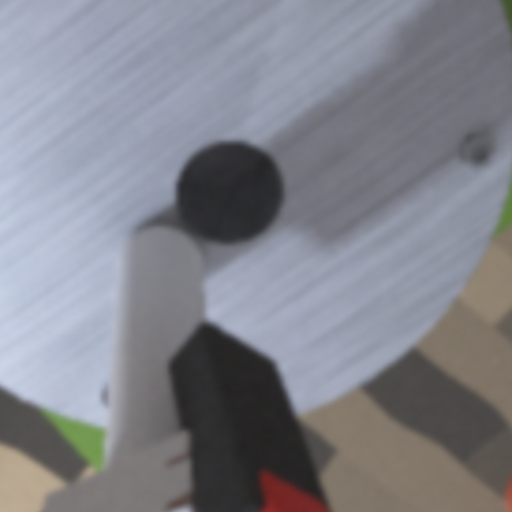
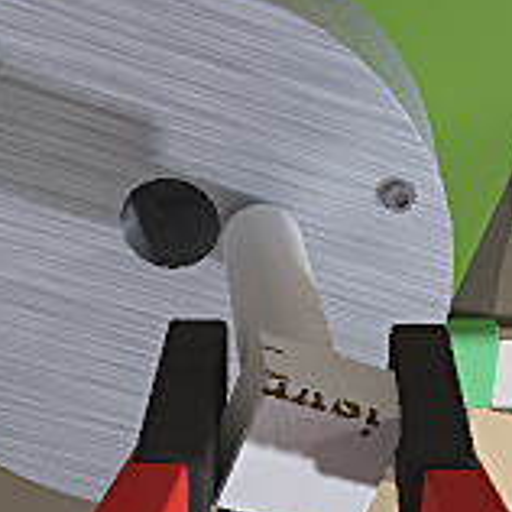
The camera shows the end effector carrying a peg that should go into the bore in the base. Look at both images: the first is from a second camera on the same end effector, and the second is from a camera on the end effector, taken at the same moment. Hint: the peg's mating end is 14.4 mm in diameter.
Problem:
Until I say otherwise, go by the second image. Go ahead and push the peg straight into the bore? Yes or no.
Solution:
No. Swing the peg's rear end 7° left and 5° farther from the camera, pivoting on its leading end. Shift the peg 17 mm left. Then slide it straight in.
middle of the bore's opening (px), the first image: x=229, y=193
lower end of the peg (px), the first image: x=159, y=264
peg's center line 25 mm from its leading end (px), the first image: x=160, y=351
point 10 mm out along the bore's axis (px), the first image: x=236, y=214
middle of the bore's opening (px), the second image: x=170, y=224
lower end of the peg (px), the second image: x=261, y=241
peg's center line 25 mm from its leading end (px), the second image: x=274, y=301
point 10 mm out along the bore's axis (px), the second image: x=164, y=249
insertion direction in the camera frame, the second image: [-0.01, -0.54, 0.84]
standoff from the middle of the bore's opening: 1 mm
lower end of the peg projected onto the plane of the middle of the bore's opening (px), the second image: x=261, y=238
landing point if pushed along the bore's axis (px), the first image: x=158, y=261
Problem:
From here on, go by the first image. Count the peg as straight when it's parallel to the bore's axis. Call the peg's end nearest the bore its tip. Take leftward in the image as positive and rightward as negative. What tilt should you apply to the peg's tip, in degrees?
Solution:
3°
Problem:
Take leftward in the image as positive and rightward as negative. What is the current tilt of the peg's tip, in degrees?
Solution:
-3°
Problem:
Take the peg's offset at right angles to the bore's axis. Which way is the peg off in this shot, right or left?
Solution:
It's off to the left.
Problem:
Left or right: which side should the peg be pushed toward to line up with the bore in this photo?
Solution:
right
